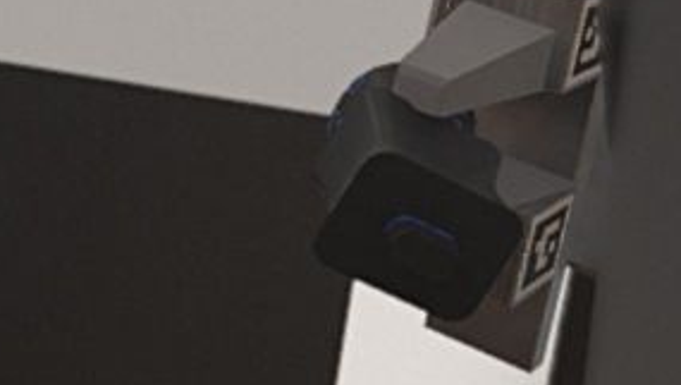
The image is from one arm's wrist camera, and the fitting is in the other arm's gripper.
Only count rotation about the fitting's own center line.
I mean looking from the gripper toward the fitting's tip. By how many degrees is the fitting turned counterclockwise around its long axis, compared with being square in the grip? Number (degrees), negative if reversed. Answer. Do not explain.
20
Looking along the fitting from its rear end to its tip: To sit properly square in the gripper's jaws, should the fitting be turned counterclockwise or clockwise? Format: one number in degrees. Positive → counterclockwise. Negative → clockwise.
-20
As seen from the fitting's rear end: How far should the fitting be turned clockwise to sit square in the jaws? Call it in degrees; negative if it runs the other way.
20
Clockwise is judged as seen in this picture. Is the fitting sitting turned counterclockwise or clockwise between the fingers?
Clockwise
